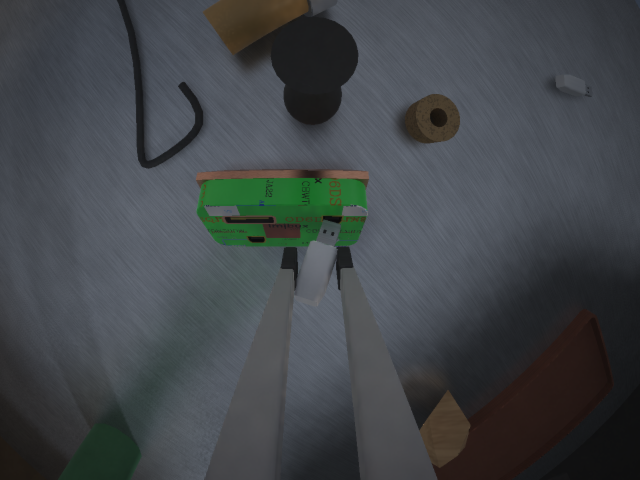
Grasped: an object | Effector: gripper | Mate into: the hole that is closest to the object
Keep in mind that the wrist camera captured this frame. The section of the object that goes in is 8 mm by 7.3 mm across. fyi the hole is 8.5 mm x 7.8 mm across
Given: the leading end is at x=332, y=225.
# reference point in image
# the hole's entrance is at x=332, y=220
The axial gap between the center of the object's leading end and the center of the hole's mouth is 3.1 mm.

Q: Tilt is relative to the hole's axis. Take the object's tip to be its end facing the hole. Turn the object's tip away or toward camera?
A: toward
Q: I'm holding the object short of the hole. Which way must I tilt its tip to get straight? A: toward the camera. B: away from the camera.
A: A
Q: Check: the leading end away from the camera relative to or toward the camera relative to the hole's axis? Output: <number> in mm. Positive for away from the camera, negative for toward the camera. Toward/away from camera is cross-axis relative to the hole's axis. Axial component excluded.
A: -1.0
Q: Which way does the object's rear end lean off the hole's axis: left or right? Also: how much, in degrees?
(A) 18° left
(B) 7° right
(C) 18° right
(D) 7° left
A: A
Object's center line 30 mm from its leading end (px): x=310, y=287
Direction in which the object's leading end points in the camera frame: [0.31, -0.86, 0.40]
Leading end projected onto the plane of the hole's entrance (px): x=332, y=219
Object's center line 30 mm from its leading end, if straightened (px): x=334, y=291
